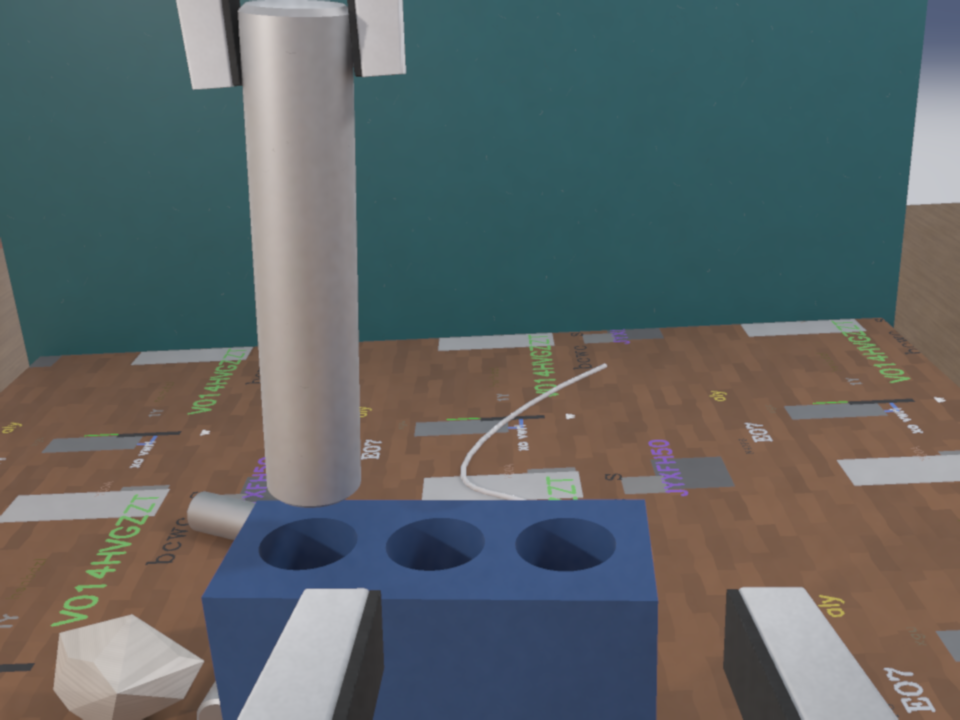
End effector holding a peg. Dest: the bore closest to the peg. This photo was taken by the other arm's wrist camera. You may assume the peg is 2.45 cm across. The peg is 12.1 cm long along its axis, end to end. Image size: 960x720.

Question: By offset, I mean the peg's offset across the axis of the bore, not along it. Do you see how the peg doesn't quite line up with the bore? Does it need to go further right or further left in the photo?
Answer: It needs to go further left.

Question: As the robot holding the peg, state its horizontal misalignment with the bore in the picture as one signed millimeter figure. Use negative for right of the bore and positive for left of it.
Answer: -3.4 mm

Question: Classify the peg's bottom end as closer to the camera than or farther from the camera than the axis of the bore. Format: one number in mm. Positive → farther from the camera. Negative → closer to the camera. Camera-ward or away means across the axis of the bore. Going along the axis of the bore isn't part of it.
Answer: 2.5

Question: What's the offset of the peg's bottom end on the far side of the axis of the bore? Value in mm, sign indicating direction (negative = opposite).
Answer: 2.5

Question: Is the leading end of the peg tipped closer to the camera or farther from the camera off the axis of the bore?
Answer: Farther

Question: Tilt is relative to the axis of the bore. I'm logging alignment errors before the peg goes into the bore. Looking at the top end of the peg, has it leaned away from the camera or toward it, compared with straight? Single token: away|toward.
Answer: toward

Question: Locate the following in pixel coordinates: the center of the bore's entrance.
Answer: (308, 542)

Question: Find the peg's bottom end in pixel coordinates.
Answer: (314, 486)

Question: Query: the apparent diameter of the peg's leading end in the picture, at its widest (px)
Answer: 82

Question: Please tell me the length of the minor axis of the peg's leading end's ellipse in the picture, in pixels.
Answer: 41

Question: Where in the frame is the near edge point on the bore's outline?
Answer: (311, 569)

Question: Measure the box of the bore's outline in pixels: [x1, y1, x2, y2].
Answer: [258, 518, 357, 570]

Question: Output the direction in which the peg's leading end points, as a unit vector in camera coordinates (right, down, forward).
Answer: [-0.03, 0.92, 0.40]

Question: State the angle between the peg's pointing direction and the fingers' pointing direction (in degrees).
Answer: 10

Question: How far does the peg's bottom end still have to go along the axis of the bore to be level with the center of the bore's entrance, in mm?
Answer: 15.3 mm

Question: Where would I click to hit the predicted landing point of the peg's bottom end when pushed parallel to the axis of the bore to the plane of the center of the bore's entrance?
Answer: (320, 536)
